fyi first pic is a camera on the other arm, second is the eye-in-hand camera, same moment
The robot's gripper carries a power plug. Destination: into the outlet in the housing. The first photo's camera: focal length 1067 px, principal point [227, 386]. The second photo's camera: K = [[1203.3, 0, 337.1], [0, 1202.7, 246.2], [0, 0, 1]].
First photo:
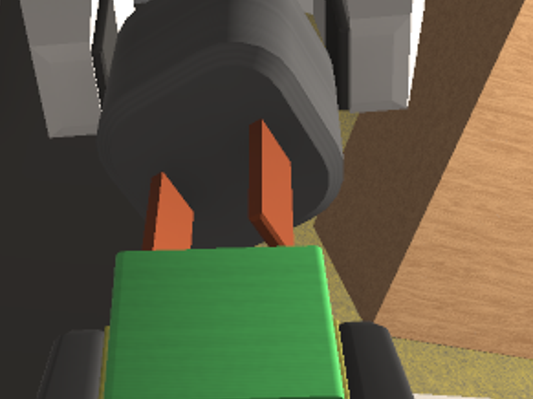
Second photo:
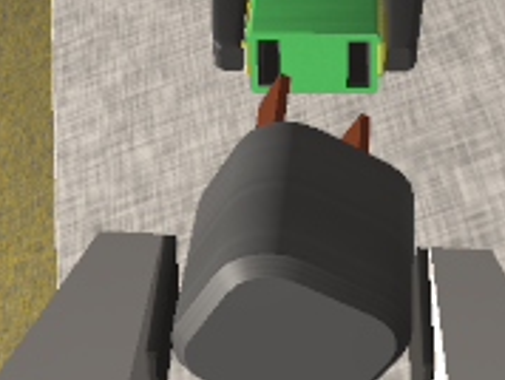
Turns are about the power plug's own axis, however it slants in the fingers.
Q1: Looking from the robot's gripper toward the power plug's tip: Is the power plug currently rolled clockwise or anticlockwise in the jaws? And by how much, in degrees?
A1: clockwise, 27.2 deg
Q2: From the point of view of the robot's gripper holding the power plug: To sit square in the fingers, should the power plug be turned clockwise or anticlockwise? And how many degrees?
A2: anticlockwise, 27.2 deg
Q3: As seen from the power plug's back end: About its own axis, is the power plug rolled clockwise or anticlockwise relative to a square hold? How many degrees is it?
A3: clockwise, 27.2 deg
